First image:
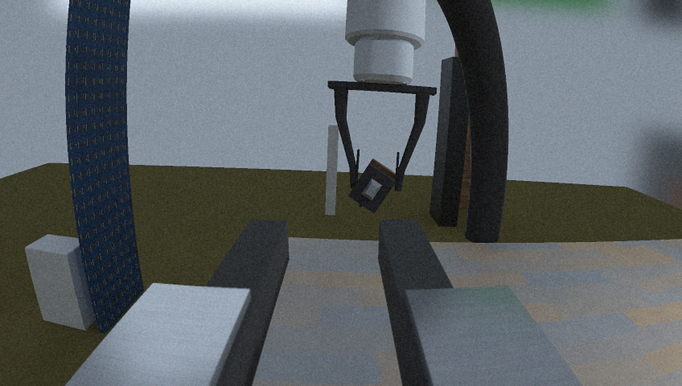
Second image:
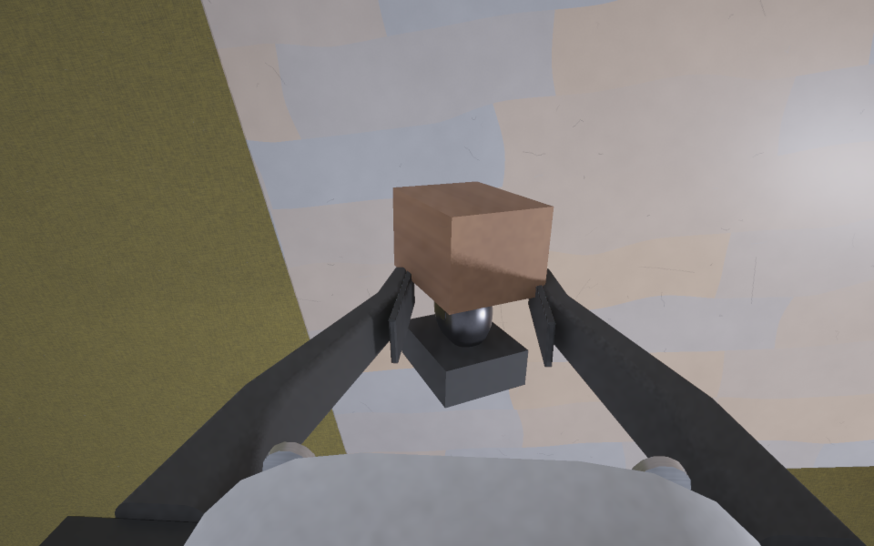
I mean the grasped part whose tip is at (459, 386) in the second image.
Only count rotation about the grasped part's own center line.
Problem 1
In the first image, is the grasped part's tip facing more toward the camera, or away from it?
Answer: toward

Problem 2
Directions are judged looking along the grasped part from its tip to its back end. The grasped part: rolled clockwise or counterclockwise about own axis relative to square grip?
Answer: clockwise

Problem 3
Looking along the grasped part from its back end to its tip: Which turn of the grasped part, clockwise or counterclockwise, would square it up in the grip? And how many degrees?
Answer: clockwise, 29.8°
